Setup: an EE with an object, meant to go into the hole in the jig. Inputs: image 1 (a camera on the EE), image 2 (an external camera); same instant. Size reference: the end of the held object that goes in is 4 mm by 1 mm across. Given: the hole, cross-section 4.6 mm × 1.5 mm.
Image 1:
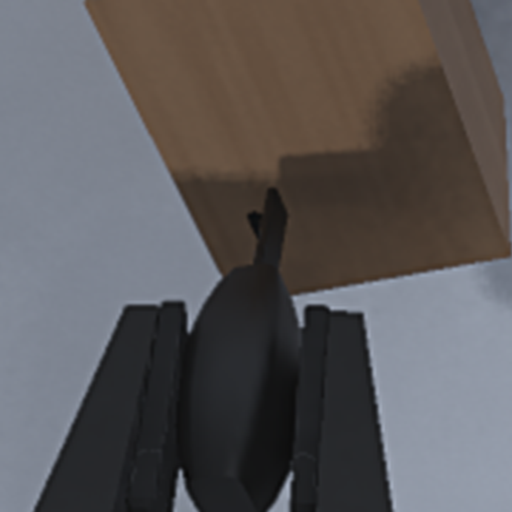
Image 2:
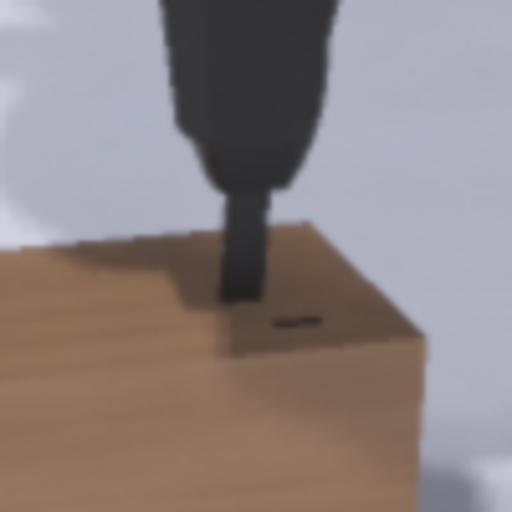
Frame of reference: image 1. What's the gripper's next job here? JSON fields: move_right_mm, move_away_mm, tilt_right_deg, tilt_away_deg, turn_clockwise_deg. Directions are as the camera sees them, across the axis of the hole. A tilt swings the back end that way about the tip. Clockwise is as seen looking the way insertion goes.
{"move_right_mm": -1.3, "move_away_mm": 4.9, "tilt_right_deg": 2, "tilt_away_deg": -1, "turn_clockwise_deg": 0}
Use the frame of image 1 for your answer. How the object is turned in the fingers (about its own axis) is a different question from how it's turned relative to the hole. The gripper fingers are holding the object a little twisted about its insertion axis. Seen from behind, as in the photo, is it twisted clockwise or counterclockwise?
Counterclockwise
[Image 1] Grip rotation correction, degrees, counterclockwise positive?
-18°
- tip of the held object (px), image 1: (277, 201)
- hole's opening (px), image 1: (260, 228)
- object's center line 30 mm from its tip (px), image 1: (225, 489)
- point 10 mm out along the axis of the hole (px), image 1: (247, 311)
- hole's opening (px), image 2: (297, 322)
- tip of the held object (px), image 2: (241, 300)
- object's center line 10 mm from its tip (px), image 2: (248, 190)
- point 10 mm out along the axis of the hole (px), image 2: (303, 211)
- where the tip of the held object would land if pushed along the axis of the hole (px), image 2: (240, 312)
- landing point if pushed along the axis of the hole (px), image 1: (279, 193)
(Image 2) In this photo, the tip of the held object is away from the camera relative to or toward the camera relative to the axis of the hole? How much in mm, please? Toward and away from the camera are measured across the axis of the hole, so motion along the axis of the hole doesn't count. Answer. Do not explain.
away, 1.6 mm
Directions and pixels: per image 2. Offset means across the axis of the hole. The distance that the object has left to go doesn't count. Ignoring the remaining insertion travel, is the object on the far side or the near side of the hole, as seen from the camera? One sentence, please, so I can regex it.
It is on the far side.
